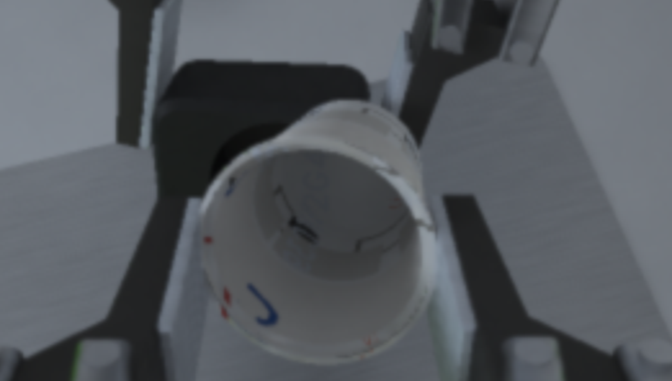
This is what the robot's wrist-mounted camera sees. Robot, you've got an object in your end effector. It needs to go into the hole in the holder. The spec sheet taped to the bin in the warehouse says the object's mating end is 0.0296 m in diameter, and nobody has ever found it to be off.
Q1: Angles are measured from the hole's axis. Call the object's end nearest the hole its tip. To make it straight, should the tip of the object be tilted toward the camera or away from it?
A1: The tip should be tilted 10.1° toward the camera.
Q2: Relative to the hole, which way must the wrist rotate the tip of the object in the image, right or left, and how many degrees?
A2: Left, 7.4 degrees
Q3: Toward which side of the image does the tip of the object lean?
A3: Right
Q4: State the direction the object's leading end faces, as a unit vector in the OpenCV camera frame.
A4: [0.19, -0.31, 0.93]
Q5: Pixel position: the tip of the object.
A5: (351, 167)
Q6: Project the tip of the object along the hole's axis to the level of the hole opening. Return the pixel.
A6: (351, 159)
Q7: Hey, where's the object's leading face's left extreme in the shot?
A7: (284, 154)
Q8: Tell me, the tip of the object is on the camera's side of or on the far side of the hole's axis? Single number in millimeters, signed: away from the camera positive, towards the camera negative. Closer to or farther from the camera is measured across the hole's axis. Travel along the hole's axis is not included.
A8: -9.3
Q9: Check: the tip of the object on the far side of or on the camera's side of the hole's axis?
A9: Camera's side
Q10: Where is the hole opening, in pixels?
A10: (279, 185)
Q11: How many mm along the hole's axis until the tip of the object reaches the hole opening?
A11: 3.3 mm
